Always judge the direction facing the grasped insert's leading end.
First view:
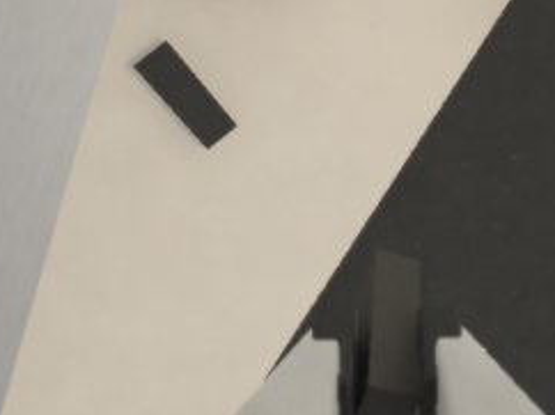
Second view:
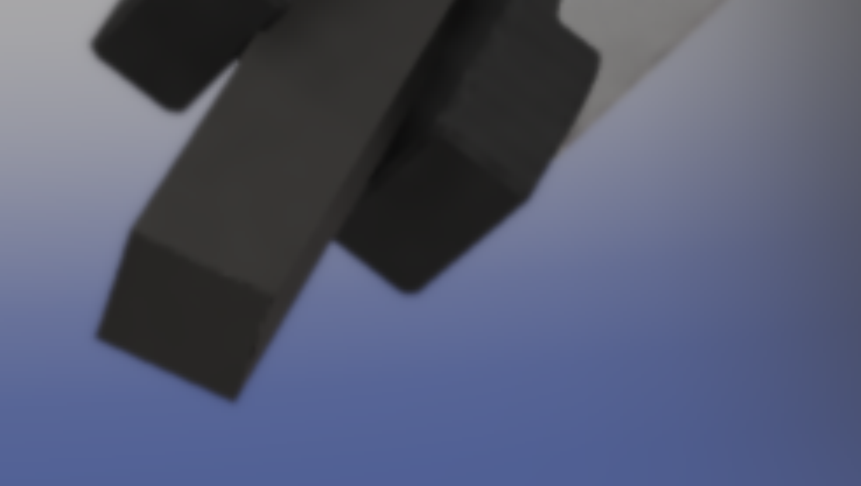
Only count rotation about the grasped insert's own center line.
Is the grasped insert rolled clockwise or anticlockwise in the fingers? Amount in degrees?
19° anticlockwise

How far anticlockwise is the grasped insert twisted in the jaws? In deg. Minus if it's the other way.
19
